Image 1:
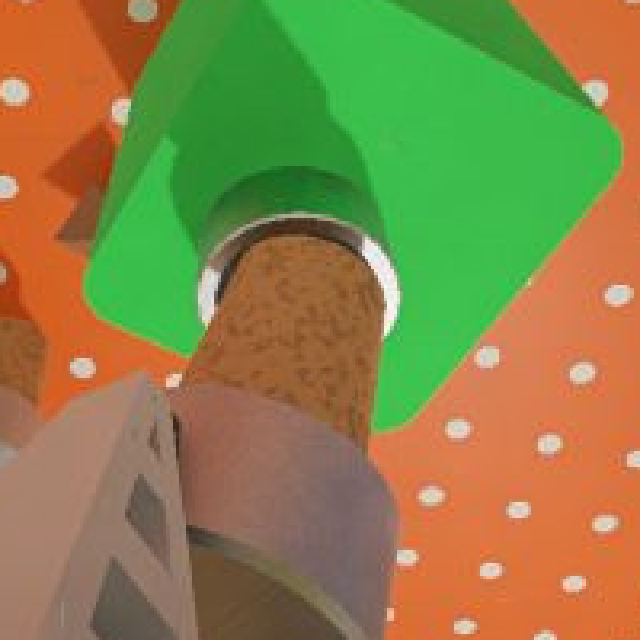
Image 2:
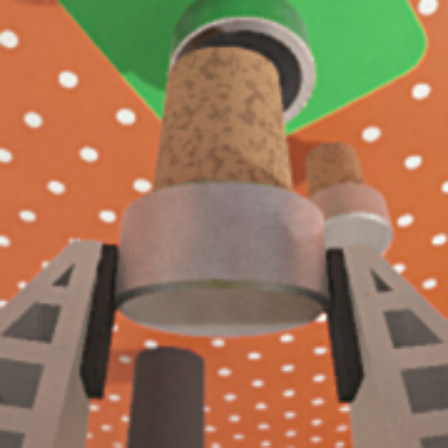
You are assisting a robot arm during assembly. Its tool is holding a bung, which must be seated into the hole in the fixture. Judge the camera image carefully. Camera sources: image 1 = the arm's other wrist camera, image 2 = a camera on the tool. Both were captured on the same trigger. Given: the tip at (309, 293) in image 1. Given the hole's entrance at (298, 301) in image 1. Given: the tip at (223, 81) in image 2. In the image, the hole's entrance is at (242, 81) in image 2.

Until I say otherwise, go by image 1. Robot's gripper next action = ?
Swing the bung's back end 17° right and 7° closer to the camera, pivoting on its tip. Move the bung 2 mm left and 5 mm farther from the camera. Then push it straight in.
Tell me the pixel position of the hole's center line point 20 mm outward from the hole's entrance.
(307, 407)
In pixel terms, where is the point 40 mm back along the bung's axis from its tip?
(221, 583)
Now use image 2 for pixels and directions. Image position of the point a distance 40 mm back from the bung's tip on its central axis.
(222, 285)
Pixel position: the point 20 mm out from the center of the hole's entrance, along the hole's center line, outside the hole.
(245, 149)
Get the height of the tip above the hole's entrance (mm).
5 mm
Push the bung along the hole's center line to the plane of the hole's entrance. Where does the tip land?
(223, 67)
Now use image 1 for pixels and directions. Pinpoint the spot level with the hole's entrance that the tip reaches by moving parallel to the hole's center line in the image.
(307, 273)
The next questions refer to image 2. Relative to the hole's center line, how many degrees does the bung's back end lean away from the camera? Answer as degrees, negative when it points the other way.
18
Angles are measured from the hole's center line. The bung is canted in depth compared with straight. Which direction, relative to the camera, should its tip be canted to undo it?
Away from the camera
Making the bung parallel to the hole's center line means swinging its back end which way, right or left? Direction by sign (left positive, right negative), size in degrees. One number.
-1
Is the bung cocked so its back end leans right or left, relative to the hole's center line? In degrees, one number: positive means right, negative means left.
-1
